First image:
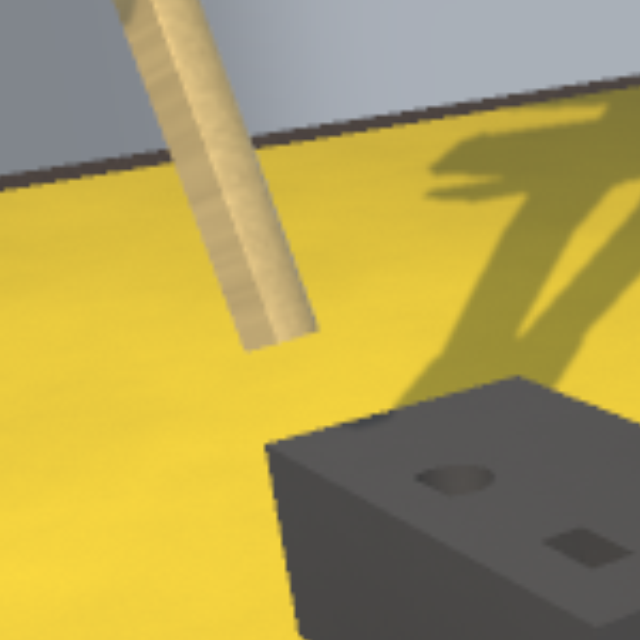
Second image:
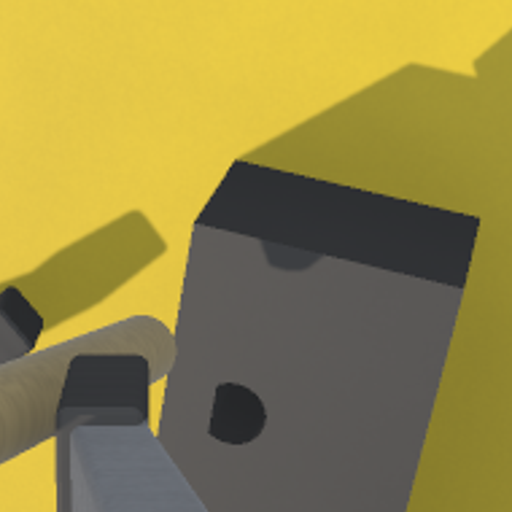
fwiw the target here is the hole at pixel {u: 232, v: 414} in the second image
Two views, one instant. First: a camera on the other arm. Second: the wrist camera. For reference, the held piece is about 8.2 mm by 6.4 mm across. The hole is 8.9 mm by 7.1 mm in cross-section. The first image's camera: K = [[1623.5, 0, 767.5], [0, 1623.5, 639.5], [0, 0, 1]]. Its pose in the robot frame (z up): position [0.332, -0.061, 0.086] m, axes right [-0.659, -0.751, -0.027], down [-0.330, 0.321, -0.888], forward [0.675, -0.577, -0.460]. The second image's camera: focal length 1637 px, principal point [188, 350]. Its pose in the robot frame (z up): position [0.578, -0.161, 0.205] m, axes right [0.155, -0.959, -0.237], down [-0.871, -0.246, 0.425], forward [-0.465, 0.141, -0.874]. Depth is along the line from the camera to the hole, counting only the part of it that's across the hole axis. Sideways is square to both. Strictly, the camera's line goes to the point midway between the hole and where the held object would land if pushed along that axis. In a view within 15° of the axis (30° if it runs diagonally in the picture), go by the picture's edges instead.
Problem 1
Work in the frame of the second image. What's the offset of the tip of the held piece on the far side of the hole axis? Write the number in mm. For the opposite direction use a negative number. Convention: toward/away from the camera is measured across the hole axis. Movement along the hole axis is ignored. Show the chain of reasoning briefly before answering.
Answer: The second image: tip at [142, 349], hole at [232, 414]
The first image: tip at [280, 342], hole at [452, 480]
Let g be the gap along the axis, d the offset away from the second image's camera, and s the offset to the right in the second image
s ≈ -13.5 mm
In the second image it looks -2.4 mm out along the axis: 0.51 g + 0.86 d + 0.05 s = -2.4
In the first image it looks 15.8 mm out along the axis: 0.93 g - 0.35 d + 0.08 s = 15.8
Solving: g = 14.2 mm, d = -10.4 mm
=> -10.4

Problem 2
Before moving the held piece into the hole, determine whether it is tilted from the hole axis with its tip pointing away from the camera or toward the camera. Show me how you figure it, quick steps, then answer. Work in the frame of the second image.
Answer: Tip at [142, 349]
30 mm back along its center line: [61, 385]
If it were straight, that would be at [65, 474]
The difference has a component of 68.2 px toward the camera
At about 8.28 px/mm, that's 68.2 / 8.28 = 8.2 mm
Its rear end leans asin(8.2 / 30) = 16° that way, so its tip points away from the camera
=> away

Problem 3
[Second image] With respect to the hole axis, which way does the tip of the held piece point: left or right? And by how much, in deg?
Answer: right, 8°

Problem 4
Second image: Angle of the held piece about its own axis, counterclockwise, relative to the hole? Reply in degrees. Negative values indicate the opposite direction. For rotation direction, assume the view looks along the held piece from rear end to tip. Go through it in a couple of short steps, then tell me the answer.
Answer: Across its tip, its midline runs from [139, 383] to [145, 315]
Matched to the hole, that would run from [134, 382] to [150, 316]
So it's rolled about 9° counterclockwise
=> 9

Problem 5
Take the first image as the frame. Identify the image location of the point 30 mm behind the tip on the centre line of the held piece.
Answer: [170, 42]

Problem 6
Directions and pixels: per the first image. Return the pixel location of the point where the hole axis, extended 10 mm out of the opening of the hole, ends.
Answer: [441, 388]

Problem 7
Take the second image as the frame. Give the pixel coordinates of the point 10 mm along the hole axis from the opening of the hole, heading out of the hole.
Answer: [214, 451]

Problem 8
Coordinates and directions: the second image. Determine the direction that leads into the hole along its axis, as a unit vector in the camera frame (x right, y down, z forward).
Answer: [0.24, -0.42, 0.87]

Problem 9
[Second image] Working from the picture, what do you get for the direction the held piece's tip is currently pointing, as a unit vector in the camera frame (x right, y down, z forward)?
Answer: [0.24, -0.12, 0.96]

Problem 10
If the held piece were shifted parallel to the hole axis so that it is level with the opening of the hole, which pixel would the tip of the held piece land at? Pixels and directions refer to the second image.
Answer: [172, 301]

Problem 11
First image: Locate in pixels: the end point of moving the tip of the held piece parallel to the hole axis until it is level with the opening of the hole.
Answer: [302, 472]

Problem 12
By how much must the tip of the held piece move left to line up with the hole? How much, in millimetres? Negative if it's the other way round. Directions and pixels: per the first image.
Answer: -15.1

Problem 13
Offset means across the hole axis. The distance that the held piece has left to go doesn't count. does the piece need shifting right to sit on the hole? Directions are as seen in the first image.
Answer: yes
